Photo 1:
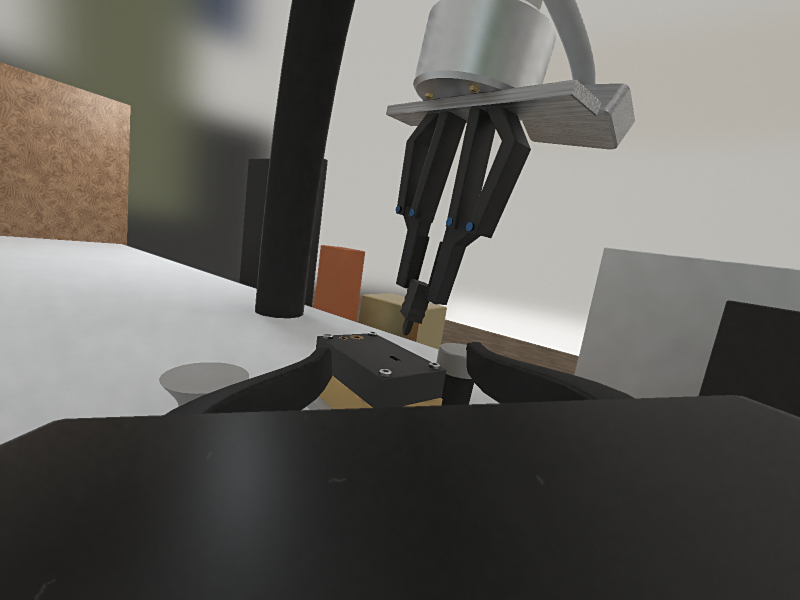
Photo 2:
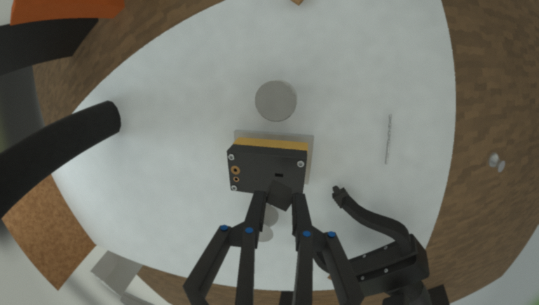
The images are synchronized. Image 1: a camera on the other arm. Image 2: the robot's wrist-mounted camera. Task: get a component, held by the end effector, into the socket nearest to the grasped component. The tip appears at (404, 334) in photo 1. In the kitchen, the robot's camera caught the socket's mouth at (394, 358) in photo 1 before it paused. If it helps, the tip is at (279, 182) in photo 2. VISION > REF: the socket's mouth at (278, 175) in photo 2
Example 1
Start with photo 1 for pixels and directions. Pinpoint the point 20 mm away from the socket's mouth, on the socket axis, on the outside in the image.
(399, 328)
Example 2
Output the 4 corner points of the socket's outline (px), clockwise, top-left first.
(388, 356), (393, 355), (400, 360), (396, 360)
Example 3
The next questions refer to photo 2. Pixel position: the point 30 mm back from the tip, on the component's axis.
(279, 200)
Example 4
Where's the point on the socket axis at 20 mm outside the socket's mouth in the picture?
(275, 186)
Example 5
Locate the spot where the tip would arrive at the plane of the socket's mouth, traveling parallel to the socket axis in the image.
(282, 173)
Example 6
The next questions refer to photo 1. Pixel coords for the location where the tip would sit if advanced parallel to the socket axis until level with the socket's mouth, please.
(400, 359)
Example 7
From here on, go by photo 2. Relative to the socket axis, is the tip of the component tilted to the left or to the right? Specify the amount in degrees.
left, 6 degrees
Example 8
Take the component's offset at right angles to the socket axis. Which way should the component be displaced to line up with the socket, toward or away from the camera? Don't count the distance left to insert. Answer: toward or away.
away
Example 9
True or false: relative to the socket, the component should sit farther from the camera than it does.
True
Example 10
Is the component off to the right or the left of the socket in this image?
The right
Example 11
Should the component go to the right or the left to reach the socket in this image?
The left
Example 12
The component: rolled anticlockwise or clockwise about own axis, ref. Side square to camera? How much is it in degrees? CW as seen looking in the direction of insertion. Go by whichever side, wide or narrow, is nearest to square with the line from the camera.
Can't tell exactly from this view: probably between 55 degrees clockwise and 19 degrees clockwise. A closer look or another angle would help.
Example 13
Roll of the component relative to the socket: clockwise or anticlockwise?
clockwise
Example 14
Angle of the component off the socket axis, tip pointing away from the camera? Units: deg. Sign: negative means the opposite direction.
8
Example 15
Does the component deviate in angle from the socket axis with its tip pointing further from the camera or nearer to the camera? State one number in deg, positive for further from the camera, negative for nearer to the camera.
8
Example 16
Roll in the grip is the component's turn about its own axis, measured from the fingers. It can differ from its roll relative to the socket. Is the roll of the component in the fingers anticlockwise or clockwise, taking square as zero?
clockwise
